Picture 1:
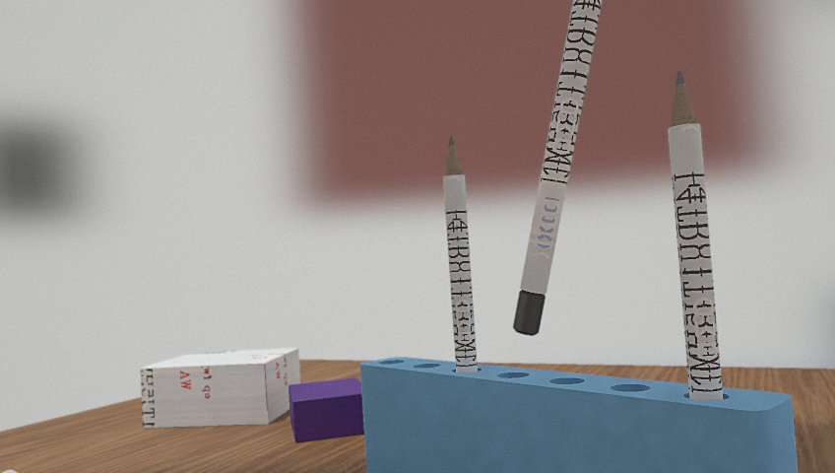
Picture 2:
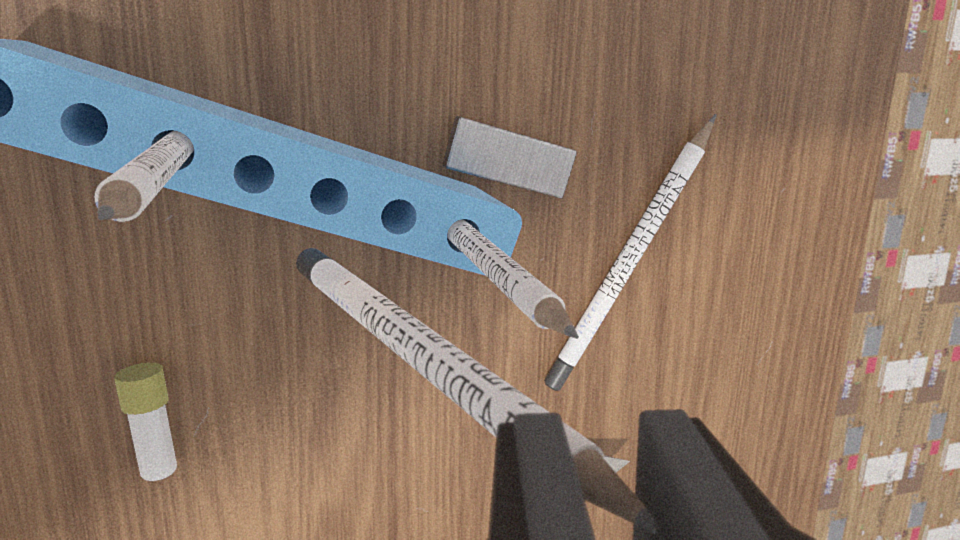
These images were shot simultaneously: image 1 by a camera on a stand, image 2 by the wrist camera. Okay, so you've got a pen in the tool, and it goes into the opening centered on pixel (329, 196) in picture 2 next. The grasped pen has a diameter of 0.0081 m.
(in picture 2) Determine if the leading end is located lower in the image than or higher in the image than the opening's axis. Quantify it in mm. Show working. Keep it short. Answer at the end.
Leading end at (309, 261), opening at (329, 196)
Gap along the axis ≈ 17.2 mm
Pushed straight in, it lands at (306, 246)
Its miss has a component of 48.1 px down in the image
Scale that way ≈ 3.27 px/mm
Offset = 48.1 / 3.27 = 14.7 mm
So: lower, 14.7 mm
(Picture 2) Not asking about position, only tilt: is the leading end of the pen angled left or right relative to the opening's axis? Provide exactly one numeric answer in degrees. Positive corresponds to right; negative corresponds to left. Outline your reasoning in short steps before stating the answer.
Leading end at (309, 261)
50 mm back along its center line: (383, 318)
If it were straight, that would be at (322, 324)
The difference has a component of 62.6 px right
At about 4.72 px/mm, that's 62.6 / 4.72 = 13.3 mm
Its tail end leans asin(13.3 / 50) = 15° that way, so its leading end points left
So: -15
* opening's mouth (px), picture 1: (566, 380)
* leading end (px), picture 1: (525, 332)
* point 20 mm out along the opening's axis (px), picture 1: (562, 318)
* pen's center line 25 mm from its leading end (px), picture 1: (540, 252)
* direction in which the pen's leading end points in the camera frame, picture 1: [-0.16, 0.98, 0.10]
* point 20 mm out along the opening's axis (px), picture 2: (335, 209)
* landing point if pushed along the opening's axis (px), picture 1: (529, 389)
